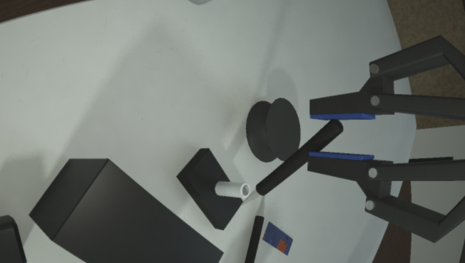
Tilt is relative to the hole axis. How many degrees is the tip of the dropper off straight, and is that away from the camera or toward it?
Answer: 11.5°, away from the camera

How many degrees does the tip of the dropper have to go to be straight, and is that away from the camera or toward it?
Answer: 11.5°, toward the camera

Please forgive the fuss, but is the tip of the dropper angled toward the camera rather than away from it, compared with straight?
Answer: No

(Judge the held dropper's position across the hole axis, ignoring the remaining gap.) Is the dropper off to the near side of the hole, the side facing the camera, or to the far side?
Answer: near

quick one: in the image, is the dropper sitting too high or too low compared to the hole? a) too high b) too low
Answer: b

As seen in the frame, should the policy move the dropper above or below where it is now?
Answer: Above

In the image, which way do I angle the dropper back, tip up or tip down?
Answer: Tip up

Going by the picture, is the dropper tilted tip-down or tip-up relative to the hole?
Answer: tip-down
